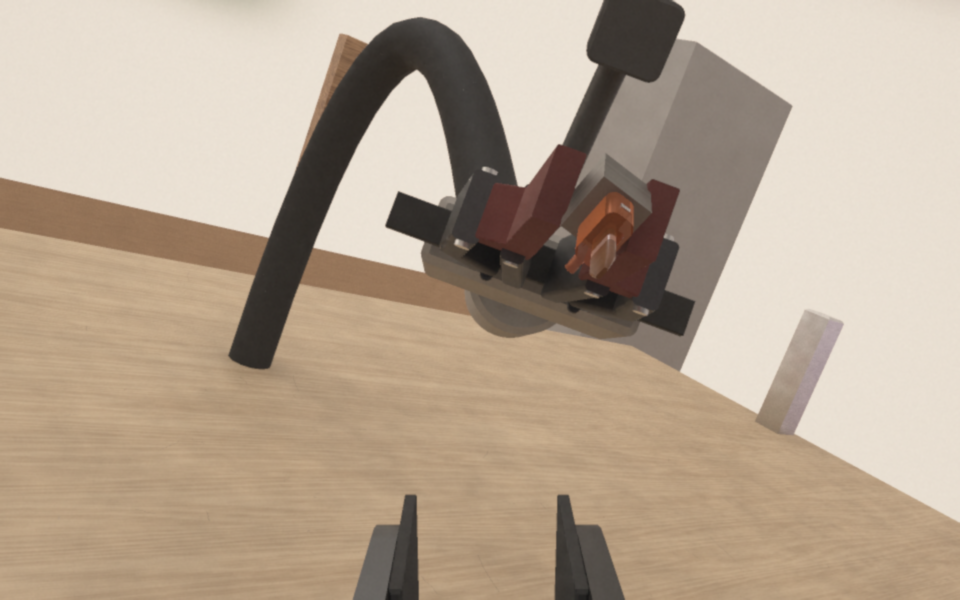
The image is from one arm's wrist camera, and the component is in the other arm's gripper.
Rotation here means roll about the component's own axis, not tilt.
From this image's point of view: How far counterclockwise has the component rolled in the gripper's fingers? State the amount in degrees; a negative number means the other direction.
-17
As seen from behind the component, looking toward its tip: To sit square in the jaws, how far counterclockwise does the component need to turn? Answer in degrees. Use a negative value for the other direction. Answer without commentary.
-17
